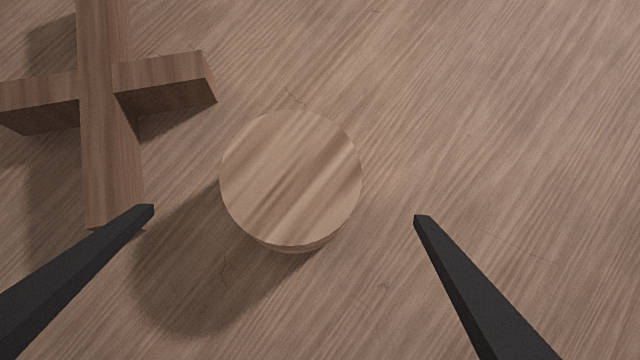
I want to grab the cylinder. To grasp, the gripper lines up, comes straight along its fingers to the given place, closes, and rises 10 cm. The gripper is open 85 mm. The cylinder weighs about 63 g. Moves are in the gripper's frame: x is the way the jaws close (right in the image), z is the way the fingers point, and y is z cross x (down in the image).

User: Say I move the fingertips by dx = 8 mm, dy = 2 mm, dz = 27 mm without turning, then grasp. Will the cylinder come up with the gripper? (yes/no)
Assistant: no

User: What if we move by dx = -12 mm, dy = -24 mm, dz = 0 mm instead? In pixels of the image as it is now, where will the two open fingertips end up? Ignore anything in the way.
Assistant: (108, 135) and (385, 147)

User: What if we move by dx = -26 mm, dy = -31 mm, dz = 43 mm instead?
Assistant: (126, 93) and (335, 102)

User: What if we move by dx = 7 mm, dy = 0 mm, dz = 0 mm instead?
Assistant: (175, 209) and (434, 220)

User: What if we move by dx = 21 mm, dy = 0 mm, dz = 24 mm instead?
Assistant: (235, 186) and (454, 195)
